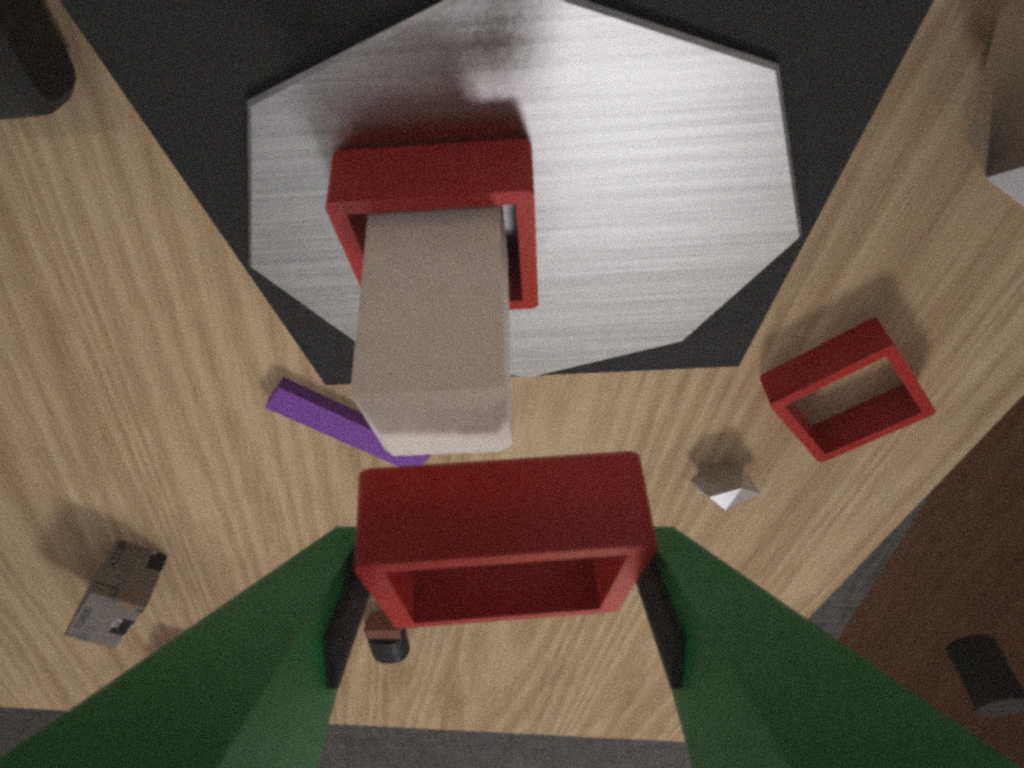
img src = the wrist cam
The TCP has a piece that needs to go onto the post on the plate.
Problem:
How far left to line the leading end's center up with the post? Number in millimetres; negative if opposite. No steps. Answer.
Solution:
9.4
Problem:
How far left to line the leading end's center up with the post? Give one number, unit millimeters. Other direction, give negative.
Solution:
9.4
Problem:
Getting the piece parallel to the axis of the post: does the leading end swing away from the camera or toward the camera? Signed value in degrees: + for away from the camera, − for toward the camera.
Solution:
-4.6
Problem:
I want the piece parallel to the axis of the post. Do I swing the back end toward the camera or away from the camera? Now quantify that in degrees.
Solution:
away, 4.6°
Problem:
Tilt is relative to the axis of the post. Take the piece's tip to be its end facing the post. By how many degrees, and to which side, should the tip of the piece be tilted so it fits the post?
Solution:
2.8° to the right
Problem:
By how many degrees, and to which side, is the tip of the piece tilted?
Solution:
2.8° to the left
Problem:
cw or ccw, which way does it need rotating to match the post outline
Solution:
ccw
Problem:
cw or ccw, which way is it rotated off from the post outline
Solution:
cw
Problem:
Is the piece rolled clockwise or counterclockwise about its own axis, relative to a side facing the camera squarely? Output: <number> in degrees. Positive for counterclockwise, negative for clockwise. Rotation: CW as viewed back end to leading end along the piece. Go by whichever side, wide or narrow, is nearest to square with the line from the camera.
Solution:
-1.1
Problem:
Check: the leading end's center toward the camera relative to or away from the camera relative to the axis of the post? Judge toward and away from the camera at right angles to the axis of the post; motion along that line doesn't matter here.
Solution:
toward
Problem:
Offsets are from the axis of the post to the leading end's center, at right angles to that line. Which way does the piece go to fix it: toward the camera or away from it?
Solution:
Away from the camera, 6.4 mm.
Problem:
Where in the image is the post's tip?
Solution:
(438, 433)
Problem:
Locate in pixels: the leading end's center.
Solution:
(501, 509)
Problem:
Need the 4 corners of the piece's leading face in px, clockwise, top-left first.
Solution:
(356, 468), (641, 449), (605, 538), (397, 553)
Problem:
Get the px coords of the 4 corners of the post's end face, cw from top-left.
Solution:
(366, 412), (491, 406), (500, 451), (393, 455)
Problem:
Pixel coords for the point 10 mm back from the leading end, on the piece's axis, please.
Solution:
(506, 581)
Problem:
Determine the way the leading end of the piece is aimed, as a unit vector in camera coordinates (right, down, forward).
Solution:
[-0.07, -0.85, 0.52]
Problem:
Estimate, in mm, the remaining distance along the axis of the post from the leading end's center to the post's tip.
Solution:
14.0 mm
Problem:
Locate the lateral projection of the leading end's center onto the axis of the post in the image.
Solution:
(435, 521)
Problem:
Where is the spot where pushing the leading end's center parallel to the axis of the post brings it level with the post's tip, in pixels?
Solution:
(499, 417)
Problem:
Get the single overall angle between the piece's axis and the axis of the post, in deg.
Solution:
5.4°
